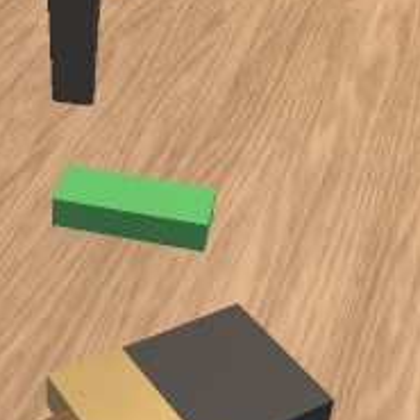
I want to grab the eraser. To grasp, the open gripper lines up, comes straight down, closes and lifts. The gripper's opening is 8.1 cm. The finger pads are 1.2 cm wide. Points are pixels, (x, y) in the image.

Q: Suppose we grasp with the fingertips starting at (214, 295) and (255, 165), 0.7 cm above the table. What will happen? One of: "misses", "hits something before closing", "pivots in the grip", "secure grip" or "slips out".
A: misses
